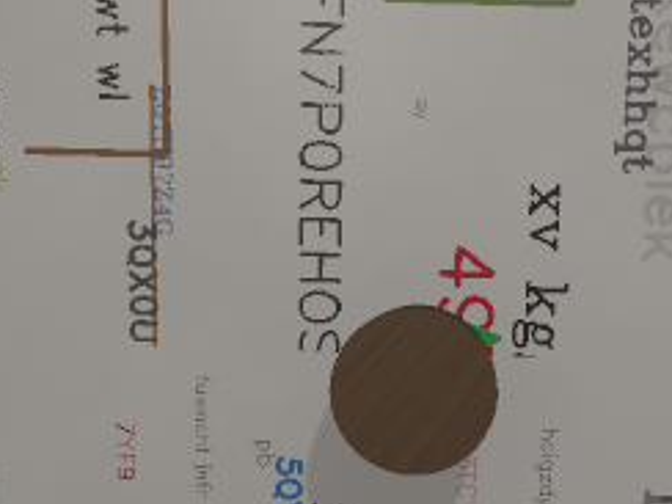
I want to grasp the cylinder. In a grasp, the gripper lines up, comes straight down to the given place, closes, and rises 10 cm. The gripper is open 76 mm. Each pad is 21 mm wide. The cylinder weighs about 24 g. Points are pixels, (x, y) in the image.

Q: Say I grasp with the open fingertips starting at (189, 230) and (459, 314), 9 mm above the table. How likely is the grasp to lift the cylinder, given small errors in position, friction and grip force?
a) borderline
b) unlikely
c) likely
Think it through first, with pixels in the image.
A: Way in: a finger hits the cylinder at (448, 355).
Answer: b
